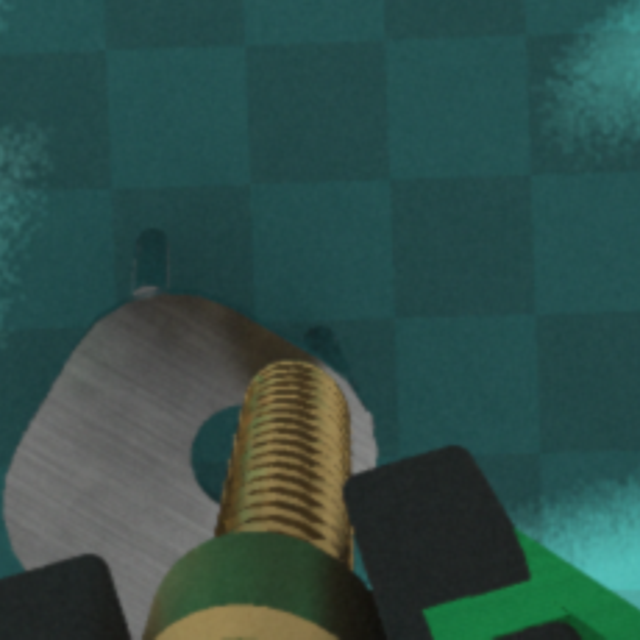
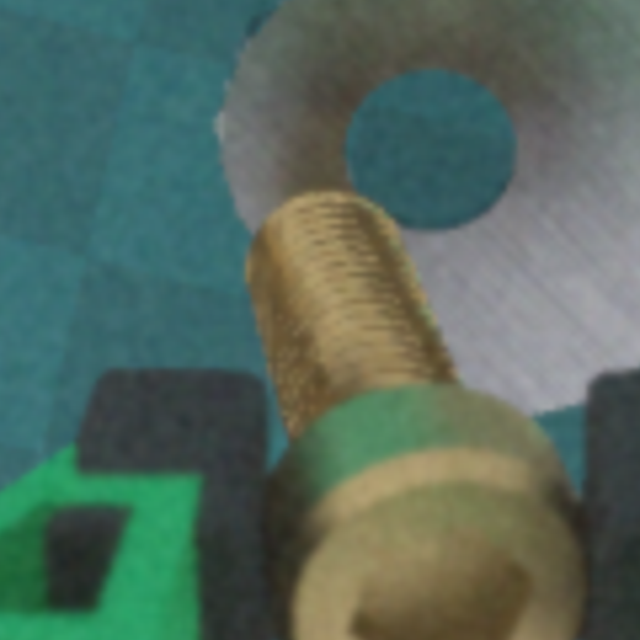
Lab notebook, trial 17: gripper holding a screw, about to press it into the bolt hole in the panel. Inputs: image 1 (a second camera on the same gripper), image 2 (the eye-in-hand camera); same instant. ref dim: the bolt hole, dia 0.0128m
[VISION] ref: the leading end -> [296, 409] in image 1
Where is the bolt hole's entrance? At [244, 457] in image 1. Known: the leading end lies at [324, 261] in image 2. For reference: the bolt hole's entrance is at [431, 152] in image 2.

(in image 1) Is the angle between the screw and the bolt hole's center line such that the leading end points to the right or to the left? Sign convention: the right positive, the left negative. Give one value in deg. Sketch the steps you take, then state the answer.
Leading end at [296, 409]
30 mm back along its center line: [277, 602]
If it were straight, that would be at [353, 607]
The difference has a component of 72.8 px to the left
At about 12.77 px/mm, that's 72.8 / 12.77 = 5.7 mm
Its tail end leans asin(5.7 / 30) = 11° that way, so its leading end points to the right
Answer: +11

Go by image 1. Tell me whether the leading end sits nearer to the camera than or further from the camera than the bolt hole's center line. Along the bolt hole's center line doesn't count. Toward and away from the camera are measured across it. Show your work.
Image 1: leading end at [296, 409], bolt hole at [244, 457]
Image 2: leading end at [324, 261], bolt hole at [431, 152]
Let g be the gap along the axis, d the offset away from image 1's camera, and s the offset to the right in image 1
s ≈ 7.1 mm
In image 1 it looks -4.0 mm out along the axis: 0.5 g + 0.86 d - 0.05 s = -4.0
In image 2 it looks 7.9 mm out along the axis: 0.33 g - 0.94 d - 0.09 s = 7.9
Solving: g = 5.2 mm, d = -7.3 mm
Answer: Nearer

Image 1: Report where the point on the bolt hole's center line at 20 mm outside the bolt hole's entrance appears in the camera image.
[262, 576]

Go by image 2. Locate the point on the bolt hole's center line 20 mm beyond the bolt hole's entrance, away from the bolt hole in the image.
[431, 254]

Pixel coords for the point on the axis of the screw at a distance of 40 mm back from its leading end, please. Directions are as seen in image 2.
[427, 563]

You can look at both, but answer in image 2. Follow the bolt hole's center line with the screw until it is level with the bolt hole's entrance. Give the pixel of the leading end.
[327, 234]

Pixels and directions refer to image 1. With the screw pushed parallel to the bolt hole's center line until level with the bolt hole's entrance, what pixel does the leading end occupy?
[289, 386]
